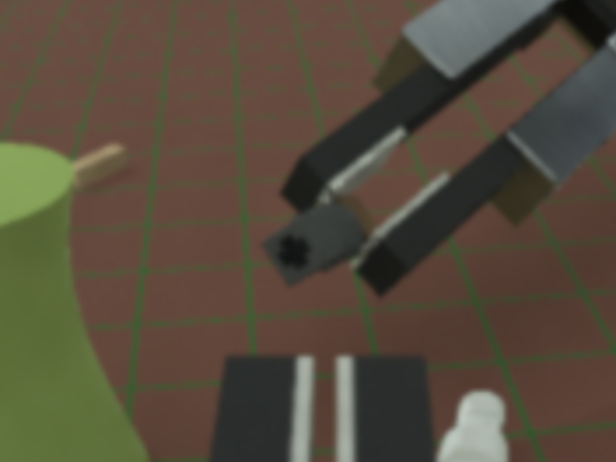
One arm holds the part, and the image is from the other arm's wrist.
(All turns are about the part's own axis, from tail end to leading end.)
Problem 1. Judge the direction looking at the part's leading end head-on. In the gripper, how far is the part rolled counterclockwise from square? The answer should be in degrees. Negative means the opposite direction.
-12

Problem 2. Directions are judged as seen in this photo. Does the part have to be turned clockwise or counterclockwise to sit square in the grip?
counterclockwise

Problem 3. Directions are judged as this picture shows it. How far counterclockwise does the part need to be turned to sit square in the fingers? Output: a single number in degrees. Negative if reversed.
12
